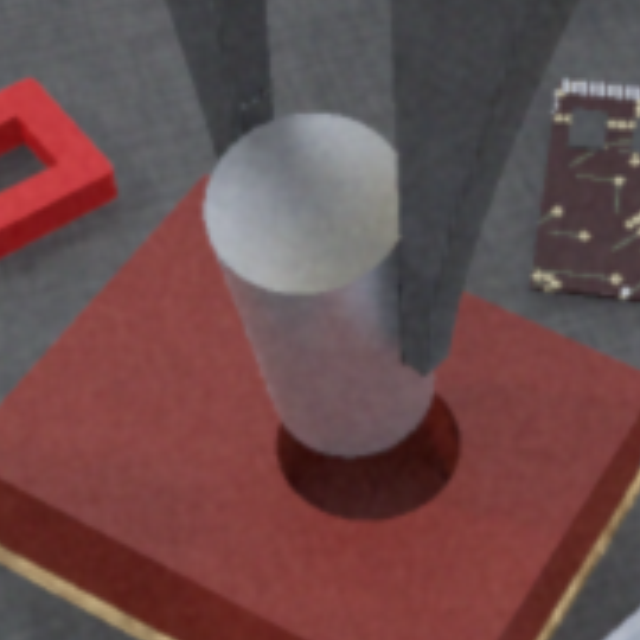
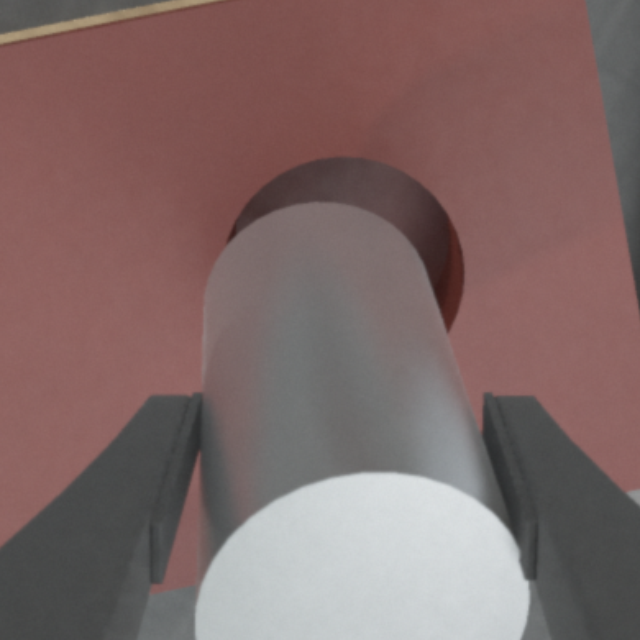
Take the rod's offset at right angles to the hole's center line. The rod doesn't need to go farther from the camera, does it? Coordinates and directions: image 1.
No, it doesn't.
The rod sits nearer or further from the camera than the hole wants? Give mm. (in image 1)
Further, 2.2 mm.
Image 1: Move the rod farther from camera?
No
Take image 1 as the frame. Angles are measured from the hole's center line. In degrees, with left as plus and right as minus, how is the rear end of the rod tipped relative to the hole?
+5°
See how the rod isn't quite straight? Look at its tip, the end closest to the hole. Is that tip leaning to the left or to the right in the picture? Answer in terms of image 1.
Right
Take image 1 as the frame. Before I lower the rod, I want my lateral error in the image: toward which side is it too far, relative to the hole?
The left.
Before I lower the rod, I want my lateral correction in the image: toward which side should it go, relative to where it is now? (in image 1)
The right.
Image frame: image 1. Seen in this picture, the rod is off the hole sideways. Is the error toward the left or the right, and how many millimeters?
Toward the left, 2.1 mm
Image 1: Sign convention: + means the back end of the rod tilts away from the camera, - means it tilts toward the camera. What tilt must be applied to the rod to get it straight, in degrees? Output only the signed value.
+12
